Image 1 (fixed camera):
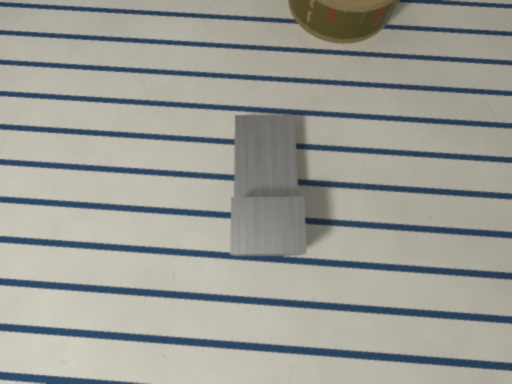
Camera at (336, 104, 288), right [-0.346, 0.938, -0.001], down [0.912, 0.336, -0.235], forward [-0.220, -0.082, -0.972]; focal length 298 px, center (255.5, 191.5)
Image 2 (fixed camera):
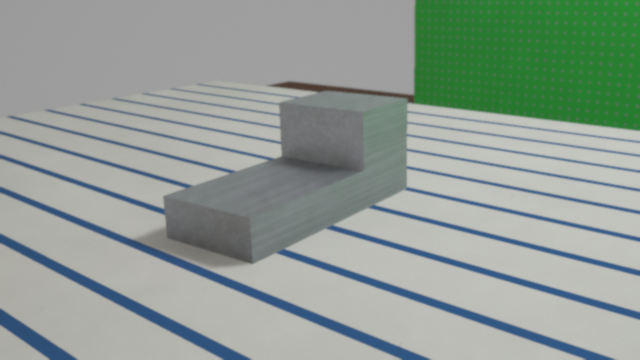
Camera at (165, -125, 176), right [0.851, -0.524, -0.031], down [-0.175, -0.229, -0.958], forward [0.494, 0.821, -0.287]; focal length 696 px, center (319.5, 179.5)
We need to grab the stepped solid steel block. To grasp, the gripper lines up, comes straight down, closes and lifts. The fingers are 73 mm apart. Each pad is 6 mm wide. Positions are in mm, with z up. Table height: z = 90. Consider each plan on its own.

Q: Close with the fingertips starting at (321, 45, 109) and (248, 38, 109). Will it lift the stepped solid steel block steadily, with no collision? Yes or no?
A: No

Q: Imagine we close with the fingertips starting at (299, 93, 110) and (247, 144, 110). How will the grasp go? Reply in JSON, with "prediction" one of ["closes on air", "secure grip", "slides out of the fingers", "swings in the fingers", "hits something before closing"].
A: {"prediction": "hits something before closing"}

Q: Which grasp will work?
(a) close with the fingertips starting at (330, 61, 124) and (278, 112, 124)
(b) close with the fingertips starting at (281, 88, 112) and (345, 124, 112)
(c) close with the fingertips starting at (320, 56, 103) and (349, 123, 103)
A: (b)

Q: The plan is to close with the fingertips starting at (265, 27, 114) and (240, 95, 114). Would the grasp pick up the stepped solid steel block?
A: No.

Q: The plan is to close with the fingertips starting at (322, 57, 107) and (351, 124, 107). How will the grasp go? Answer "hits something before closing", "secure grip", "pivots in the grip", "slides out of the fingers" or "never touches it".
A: slides out of the fingers

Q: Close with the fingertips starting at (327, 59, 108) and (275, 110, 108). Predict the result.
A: It slips out as the fingers close.
